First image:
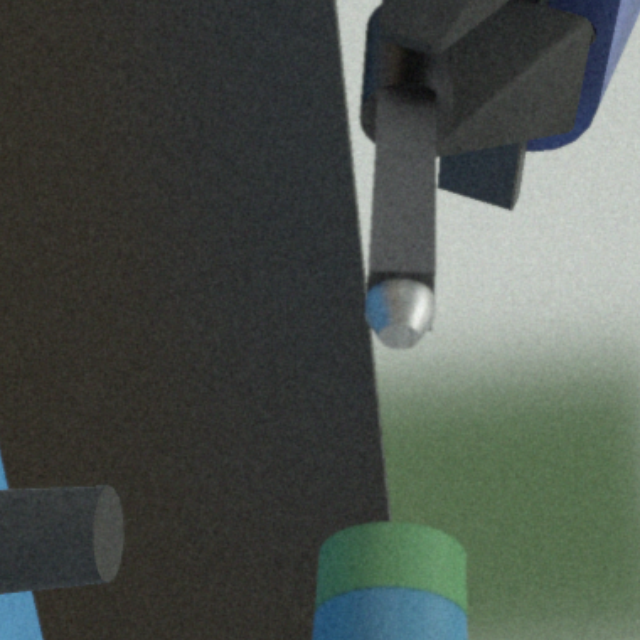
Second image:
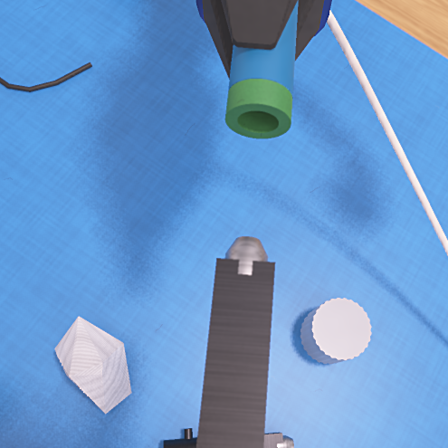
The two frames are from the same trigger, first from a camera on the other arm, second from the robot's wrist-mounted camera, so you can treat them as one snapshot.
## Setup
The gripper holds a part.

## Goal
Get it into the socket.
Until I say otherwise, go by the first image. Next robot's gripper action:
It's lined up and straight, so guide it straight in.

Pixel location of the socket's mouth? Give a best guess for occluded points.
(392, 557)

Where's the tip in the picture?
(399, 337)

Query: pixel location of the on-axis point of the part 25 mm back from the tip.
(403, 196)

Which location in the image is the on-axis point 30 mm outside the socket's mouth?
(399, 332)

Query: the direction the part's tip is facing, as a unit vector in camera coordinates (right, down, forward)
[-0.01, 0.72, -0.69]

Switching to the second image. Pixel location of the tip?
(248, 240)

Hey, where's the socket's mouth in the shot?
(258, 122)

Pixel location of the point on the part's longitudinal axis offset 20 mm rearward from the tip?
(240, 335)

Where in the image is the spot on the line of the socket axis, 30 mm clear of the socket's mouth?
(247, 243)

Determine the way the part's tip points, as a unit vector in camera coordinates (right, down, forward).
[0.06, -0.92, 0.40]

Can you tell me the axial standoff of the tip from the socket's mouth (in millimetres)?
29.3

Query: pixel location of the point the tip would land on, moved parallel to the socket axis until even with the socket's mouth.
(258, 122)

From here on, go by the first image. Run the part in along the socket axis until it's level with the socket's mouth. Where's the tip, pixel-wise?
(392, 557)
